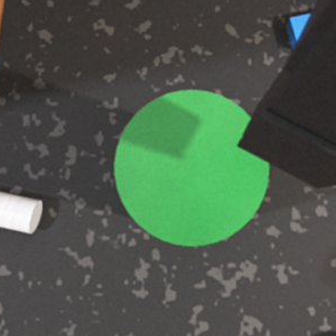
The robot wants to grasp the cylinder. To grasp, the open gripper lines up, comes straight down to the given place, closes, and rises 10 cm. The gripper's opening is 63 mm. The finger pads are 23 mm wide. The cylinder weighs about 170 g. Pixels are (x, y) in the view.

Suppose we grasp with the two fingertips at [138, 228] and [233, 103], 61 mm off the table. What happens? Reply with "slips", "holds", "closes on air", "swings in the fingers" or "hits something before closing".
holds
